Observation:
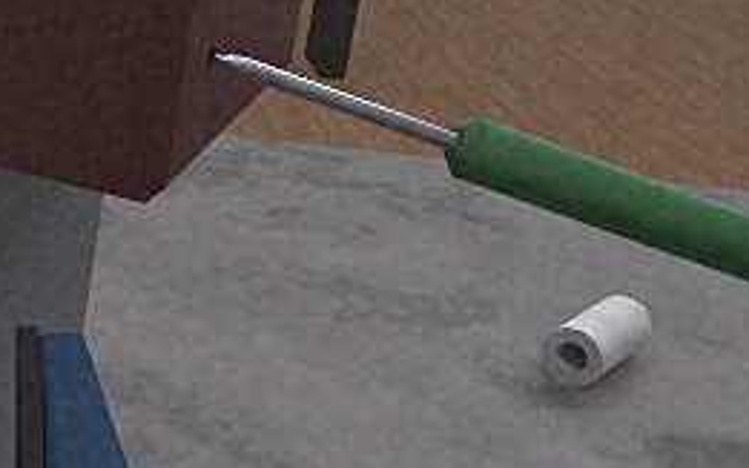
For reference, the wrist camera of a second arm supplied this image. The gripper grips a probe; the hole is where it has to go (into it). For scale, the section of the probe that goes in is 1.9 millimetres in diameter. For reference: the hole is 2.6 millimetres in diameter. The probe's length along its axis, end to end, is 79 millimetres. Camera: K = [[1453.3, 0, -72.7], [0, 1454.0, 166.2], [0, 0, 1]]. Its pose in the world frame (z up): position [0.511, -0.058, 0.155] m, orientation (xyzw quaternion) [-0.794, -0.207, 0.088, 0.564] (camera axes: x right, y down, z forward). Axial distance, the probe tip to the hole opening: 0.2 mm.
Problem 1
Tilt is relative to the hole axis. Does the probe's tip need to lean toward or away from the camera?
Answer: It needs to lean away from the camera.

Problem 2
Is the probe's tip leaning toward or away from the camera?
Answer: It's leaning toward the camera.

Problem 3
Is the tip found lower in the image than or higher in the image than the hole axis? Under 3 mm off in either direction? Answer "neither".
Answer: neither

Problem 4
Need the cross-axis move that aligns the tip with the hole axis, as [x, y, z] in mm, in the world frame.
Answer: [0.0, 0.0, -0.4]

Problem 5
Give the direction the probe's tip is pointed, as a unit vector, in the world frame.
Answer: [-0.84, -0.47, 0.27]

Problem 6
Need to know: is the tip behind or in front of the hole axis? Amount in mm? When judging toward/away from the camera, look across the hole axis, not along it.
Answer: 0.1 mm in front

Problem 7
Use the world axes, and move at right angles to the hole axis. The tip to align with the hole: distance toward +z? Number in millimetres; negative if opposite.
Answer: -0.4

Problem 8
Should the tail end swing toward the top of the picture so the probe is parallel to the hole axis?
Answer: Yes
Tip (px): [214, 56]
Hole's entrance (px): [211, 59]
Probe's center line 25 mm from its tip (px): [434, 135]
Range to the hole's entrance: 14.6 cm
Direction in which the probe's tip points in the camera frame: [-0.93, -0.31, -0.18]
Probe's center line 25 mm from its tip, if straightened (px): [478, 111]
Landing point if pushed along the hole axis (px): [211, 55]
